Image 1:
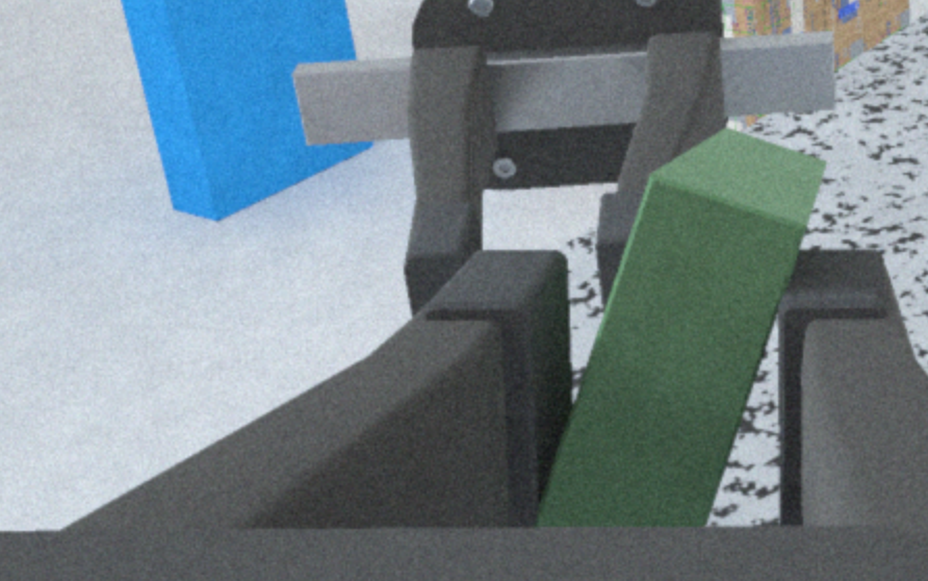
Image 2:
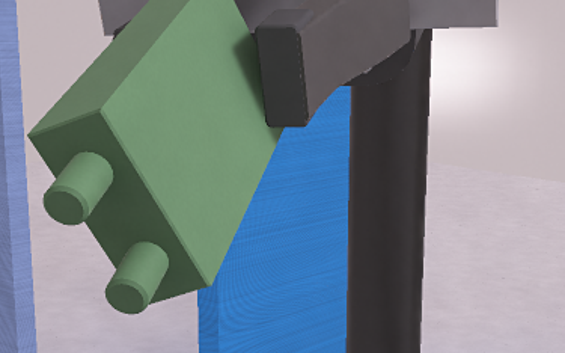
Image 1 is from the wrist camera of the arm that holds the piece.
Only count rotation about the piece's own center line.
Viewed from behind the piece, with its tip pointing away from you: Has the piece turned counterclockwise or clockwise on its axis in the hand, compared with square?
Clockwise
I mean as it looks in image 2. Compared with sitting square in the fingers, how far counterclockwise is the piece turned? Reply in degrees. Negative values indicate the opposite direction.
+19
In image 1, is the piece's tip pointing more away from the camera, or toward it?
Away
